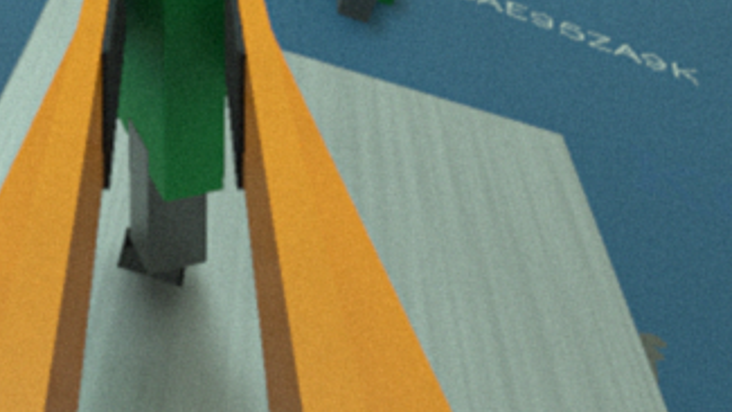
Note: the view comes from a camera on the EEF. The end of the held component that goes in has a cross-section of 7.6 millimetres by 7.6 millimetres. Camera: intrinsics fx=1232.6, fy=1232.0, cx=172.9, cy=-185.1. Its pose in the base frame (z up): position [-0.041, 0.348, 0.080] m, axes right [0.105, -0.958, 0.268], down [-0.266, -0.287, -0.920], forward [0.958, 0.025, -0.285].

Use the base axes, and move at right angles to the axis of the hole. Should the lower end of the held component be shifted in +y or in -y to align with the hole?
+y

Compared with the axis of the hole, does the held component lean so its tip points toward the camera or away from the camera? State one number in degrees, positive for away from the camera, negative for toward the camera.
4

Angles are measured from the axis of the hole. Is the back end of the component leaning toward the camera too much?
Yes

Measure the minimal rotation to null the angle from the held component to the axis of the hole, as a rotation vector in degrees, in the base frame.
[15, 3, 0]

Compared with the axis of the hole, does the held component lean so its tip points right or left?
right

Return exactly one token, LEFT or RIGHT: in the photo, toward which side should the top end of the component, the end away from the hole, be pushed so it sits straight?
RIGHT

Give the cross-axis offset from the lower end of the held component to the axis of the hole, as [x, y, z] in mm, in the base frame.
[-0.1, 1.5, 0.0]

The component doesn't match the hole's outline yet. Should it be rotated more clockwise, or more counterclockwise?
It should be rotated more clockwise.

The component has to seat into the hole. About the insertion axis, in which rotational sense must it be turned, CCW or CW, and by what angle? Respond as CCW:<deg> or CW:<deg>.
CW:25

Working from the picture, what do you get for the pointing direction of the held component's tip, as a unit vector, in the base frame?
[0.05, -0.26, -0.96]

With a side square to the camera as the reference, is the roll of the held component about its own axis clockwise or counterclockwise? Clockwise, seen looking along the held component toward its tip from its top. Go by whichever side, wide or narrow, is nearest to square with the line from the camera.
counterclockwise

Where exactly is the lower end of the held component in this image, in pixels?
(167, 250)

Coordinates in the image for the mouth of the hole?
(153, 256)

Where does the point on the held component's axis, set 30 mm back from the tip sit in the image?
(167, 37)

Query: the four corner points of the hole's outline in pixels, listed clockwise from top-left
(128, 228), (186, 246), (180, 285), (119, 266)

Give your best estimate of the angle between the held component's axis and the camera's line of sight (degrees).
52 degrees

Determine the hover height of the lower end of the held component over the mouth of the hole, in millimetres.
1 mm

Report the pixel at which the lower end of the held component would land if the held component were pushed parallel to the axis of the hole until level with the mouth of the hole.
(164, 259)

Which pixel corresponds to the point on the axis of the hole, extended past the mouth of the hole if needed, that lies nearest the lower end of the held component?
(156, 247)
